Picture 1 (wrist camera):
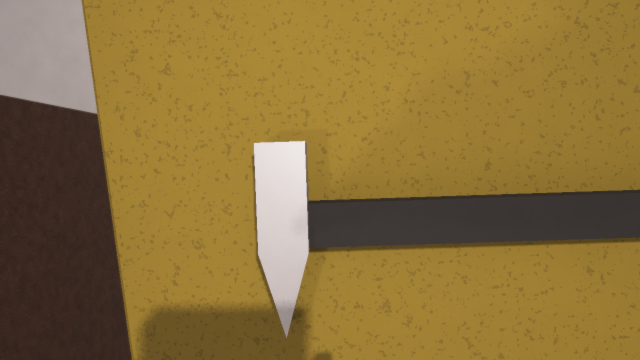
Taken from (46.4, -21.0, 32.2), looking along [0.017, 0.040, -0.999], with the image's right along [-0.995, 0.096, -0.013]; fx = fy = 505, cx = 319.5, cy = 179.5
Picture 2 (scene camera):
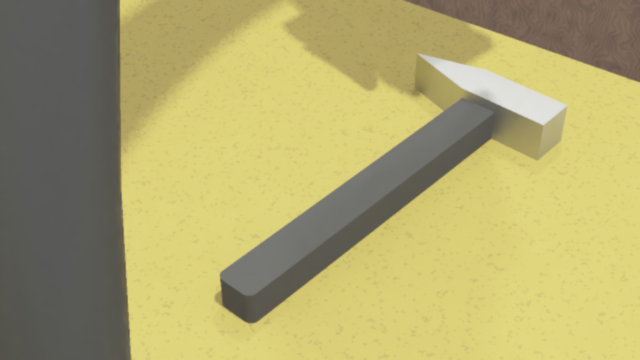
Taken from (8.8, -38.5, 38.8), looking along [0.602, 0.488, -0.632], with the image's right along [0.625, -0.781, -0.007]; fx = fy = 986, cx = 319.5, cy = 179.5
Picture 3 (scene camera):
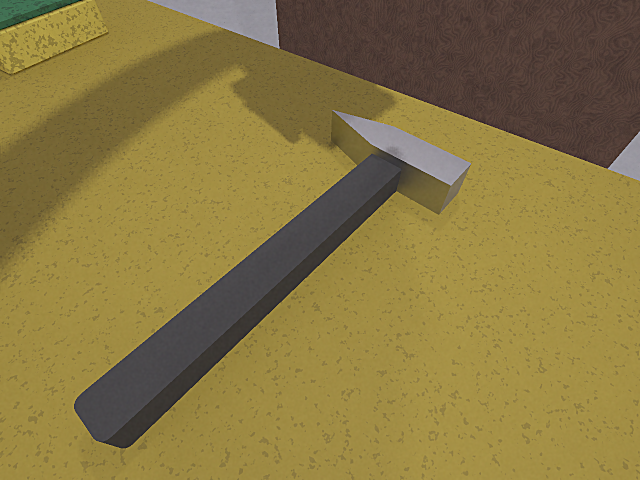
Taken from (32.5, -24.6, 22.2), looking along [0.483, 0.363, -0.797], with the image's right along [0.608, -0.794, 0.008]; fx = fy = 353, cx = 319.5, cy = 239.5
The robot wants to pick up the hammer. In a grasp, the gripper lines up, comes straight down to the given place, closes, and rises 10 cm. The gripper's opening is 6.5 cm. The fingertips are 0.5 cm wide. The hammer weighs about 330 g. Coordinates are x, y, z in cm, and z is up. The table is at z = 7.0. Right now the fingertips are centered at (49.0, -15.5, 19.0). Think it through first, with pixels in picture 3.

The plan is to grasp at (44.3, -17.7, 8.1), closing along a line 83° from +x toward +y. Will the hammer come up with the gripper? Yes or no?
Open fingertips: (307, 170) and (396, 230)
Their height above the table: 1.1 cm
Way in: clear.
The fingers overlap it by 0.6 cm from their tips.
Width at the pads: 2.0 cm
Once gripped, the pads press on it head-on.
Weight: about 330 g
Center of mass: (388, 171), 3.2 cm horizontally from the middle of where it's gripped
The pads can hold that.
Answer: Yes
